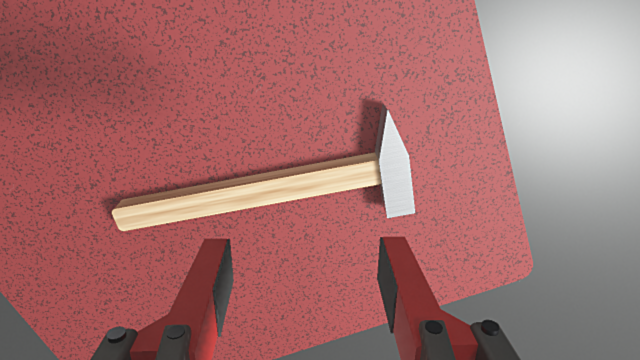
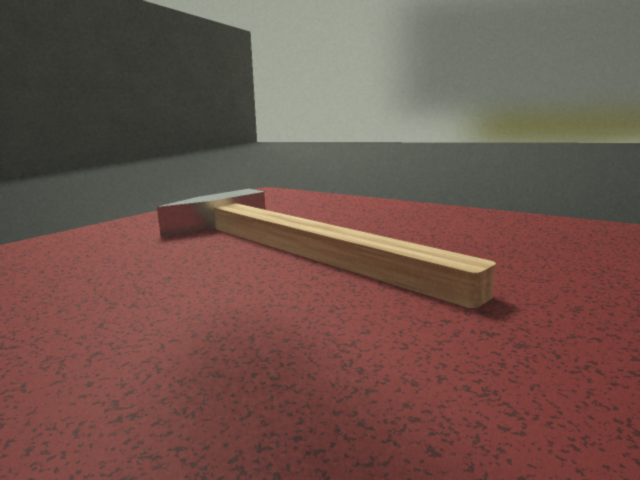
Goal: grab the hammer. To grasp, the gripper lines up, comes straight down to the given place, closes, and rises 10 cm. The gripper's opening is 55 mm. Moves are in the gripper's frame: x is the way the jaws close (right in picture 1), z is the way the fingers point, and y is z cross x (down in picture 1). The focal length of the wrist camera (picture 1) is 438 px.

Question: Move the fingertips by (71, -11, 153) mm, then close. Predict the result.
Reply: It's held firmly, and lifts cleanly.
